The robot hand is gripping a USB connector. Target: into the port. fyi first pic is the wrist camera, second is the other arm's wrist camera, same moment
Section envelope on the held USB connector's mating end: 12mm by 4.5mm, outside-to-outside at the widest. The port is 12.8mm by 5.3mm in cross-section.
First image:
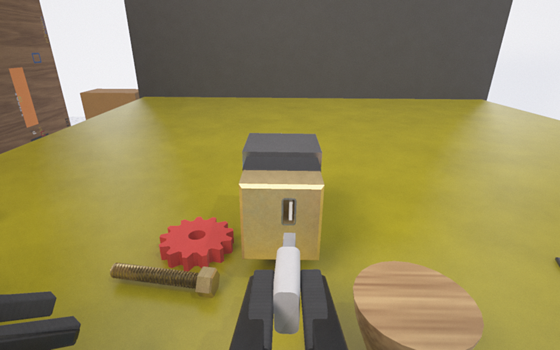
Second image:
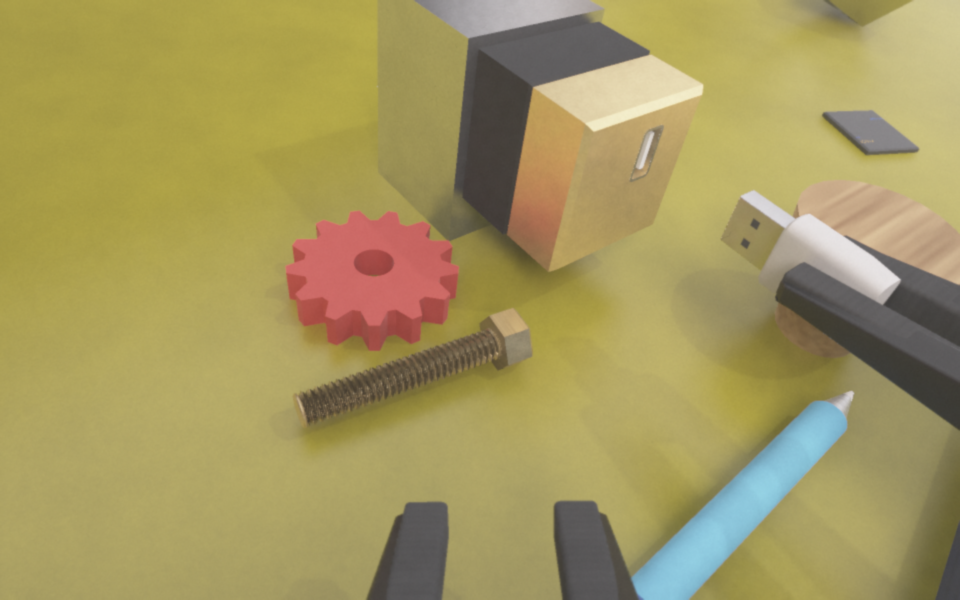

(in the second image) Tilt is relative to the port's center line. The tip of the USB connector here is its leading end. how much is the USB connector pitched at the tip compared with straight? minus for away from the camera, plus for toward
-2°
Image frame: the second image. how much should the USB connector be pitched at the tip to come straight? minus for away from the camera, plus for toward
+2°
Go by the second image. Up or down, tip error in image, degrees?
Up 2°
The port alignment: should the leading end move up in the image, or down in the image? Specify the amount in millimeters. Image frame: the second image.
0.0 mm
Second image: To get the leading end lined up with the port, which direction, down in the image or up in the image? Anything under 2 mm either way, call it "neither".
neither
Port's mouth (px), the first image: [288, 212]
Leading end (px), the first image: [289, 245]
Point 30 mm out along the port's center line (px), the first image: [289, 252]
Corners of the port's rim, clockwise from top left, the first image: [283, 199], [294, 199], [294, 224], [282, 223]
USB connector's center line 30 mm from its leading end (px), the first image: [286, 306]
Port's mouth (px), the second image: [646, 154]
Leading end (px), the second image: [736, 215]
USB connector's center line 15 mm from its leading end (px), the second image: [793, 257]
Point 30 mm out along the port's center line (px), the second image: [750, 225]
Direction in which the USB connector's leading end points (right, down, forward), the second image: [-0.57, -0.63, 0.53]
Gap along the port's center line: 26.2 mm
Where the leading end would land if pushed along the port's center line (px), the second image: [646, 154]
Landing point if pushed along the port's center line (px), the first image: [288, 212]
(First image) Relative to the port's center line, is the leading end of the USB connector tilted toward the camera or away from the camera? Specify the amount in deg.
0°
